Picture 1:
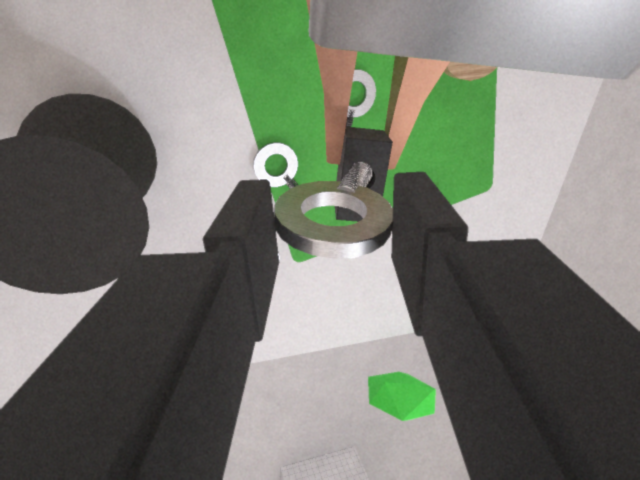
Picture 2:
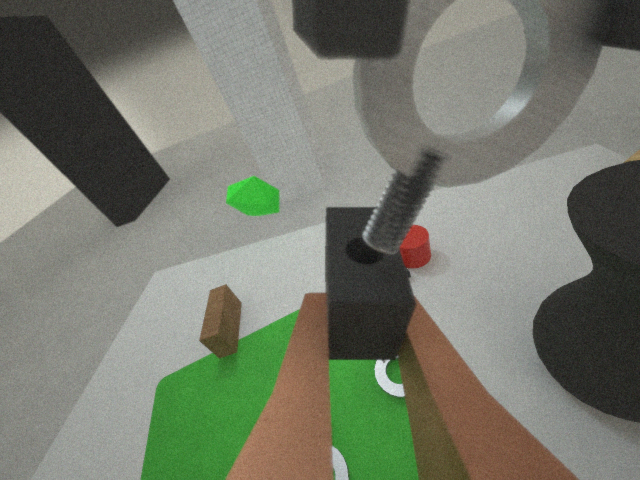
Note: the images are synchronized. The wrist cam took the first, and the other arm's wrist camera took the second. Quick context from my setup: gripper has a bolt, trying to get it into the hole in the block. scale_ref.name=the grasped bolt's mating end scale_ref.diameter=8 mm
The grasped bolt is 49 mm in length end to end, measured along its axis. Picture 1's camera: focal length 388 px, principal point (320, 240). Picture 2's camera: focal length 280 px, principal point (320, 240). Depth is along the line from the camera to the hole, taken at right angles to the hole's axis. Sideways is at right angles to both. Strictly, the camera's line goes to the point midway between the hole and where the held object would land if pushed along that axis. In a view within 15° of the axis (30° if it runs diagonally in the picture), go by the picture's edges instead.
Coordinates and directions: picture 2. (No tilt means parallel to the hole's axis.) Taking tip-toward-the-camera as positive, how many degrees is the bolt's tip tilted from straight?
15 degrees

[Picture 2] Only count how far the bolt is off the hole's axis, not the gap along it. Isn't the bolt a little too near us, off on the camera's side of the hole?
Yes

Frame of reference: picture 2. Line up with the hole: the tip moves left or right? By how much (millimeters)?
Left, 2.8 mm

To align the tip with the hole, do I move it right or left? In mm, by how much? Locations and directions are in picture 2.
Left, 2.8 mm
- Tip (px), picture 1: (361, 171)
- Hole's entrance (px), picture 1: (363, 178)
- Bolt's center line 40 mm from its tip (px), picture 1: (323, 230)
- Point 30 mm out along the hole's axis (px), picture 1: (373, 208)
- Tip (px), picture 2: (379, 243)
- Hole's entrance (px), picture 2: (365, 250)
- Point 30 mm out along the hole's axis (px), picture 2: (385, 111)
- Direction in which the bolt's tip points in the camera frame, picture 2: [-0.33, 0.81, 0.48]
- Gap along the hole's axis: 6.0 mm
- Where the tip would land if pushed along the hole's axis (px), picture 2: (375, 263)
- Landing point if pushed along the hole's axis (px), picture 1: (360, 167)

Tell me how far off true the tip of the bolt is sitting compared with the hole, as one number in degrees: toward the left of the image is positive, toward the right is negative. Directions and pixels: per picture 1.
-22°
